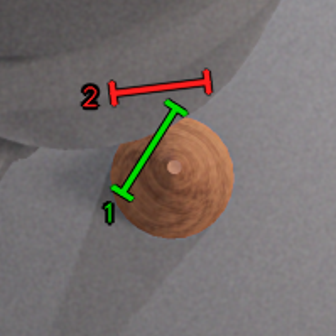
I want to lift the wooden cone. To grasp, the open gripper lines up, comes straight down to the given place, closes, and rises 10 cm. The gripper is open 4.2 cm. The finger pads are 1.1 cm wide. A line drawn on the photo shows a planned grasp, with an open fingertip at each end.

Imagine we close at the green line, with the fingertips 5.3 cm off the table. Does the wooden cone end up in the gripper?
No
